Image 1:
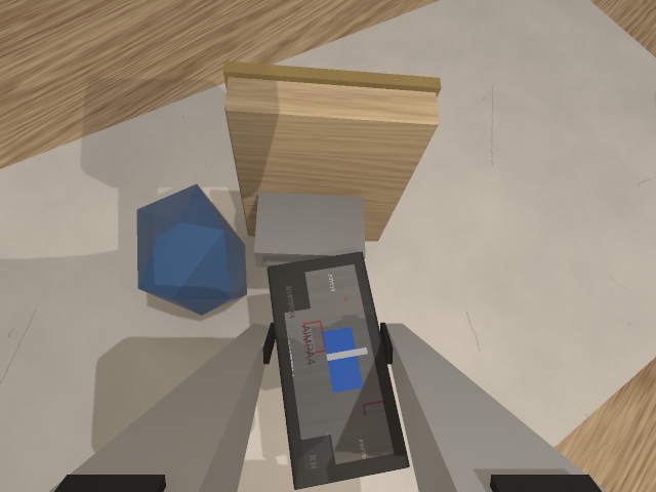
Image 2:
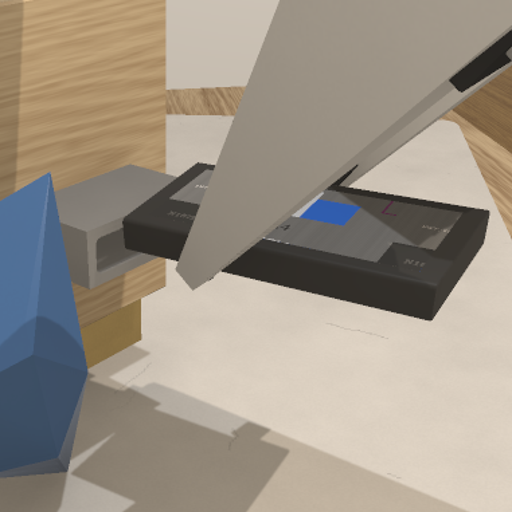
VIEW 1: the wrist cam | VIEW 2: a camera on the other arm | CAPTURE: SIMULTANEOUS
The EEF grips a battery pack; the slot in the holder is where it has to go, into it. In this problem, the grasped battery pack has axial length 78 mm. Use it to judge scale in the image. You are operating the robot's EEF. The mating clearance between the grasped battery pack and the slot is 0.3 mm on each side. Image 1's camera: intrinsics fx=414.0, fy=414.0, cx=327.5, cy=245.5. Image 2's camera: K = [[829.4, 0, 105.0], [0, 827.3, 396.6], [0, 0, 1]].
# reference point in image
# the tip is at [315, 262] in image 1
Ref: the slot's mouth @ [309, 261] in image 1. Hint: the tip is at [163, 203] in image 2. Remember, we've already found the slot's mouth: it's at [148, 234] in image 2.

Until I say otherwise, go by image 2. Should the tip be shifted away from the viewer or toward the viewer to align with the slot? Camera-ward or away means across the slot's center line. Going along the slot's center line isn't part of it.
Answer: away
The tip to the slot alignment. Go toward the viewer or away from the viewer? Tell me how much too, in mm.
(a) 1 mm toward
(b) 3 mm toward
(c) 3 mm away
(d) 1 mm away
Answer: c
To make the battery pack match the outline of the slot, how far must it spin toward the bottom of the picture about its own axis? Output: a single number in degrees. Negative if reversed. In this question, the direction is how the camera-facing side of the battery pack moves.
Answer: -6
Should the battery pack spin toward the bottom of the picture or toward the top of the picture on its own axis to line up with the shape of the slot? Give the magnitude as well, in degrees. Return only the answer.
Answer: up, 6°
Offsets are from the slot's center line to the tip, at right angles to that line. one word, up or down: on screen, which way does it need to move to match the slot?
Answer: down
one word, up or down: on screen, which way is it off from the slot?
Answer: up
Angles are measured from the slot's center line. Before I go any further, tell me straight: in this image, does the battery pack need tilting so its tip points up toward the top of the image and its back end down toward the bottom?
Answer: Yes
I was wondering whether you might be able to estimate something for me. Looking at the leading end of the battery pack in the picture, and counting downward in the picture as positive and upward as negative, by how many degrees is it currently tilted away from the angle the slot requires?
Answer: +5°
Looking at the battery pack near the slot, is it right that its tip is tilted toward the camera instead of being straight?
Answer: Yes
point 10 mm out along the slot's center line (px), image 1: [308, 284]
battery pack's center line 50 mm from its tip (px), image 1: [337, 390]
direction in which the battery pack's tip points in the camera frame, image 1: [-0.17, -0.91, 0.38]
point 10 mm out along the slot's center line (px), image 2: [175, 244]
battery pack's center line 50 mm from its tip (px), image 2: [341, 239]
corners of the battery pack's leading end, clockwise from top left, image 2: [121, 218], [198, 160], [200, 191], [124, 250]
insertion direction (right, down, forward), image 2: [-0.71, -0.37, 0.61]
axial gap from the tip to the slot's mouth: 4 mm
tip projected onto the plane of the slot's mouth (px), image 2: [152, 200]
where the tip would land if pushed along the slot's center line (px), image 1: [315, 254]
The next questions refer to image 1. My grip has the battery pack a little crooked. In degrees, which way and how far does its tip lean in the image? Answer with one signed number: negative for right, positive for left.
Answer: 10°
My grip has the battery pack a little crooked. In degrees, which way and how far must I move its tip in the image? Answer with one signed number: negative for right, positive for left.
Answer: -10°
